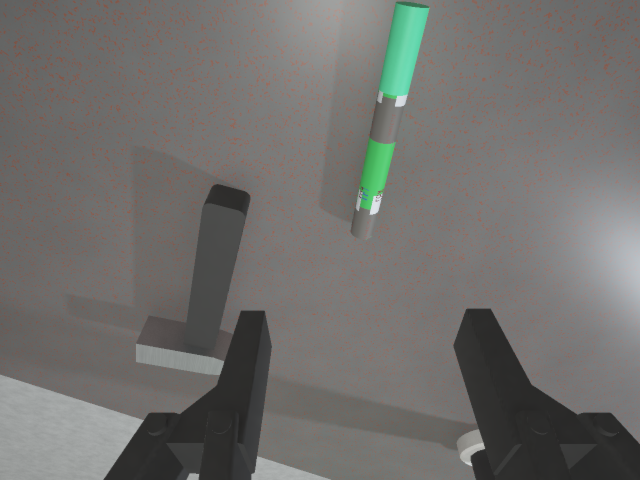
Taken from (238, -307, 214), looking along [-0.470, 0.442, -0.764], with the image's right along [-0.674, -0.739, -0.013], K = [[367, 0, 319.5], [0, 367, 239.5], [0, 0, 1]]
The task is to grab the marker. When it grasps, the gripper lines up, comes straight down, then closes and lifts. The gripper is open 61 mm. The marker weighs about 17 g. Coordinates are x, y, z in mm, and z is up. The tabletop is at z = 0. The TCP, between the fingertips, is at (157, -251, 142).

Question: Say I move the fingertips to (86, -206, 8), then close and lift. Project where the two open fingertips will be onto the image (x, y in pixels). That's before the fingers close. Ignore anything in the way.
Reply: (319, 248) and (401, 246)

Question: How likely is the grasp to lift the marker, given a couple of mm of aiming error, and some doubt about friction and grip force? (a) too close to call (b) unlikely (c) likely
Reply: b

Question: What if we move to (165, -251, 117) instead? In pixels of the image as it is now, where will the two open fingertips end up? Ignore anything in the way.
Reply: (261, 261) and (428, 259)

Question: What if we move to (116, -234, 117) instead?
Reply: (317, 339) and (454, 338)
